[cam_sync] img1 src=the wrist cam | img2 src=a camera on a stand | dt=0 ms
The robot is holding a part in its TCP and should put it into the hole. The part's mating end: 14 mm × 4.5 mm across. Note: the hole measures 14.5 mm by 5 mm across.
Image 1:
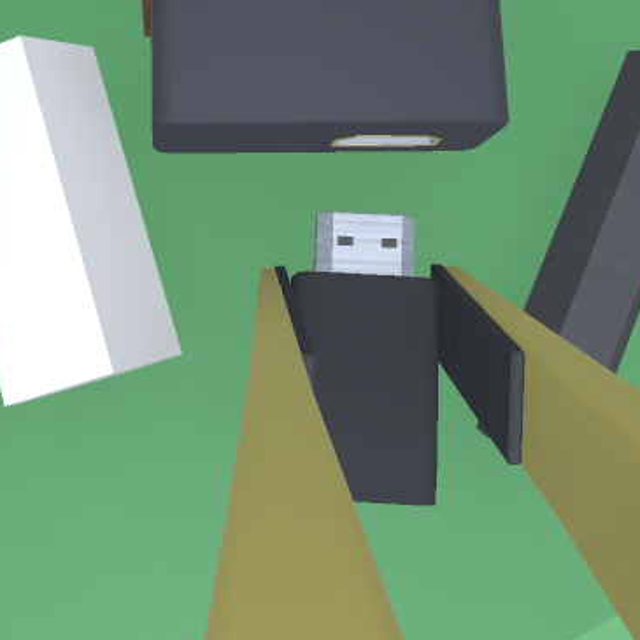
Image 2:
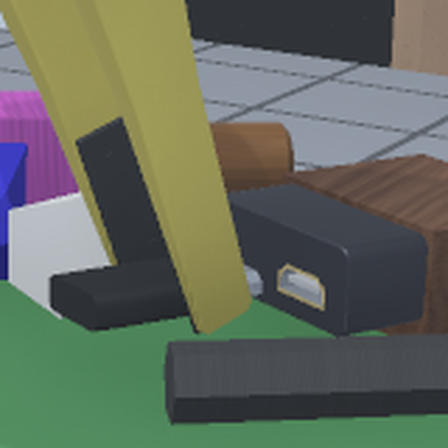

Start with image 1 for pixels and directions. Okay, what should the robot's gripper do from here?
Tilt the part's tail end 4° right, pivoting on its tip. Shift the part 3.6 mm right and 3.7 mm away from the camera. Then slide it straight in.
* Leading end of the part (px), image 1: (365, 214)
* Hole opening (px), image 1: (386, 141)
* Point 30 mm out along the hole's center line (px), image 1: (397, 342)
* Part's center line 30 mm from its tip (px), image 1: (360, 426)
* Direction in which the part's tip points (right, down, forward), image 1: [0.06, -0.98, 0.19]
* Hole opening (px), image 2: (301, 285)
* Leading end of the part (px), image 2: (244, 275)
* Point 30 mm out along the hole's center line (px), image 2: (182, 307)
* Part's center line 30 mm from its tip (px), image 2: (116, 296)
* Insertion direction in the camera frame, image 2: [0.72, -0.13, 0.68]
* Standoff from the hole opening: 11.6 mm
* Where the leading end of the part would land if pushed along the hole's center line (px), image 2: (289, 267)
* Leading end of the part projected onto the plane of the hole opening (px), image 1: (361, 136)
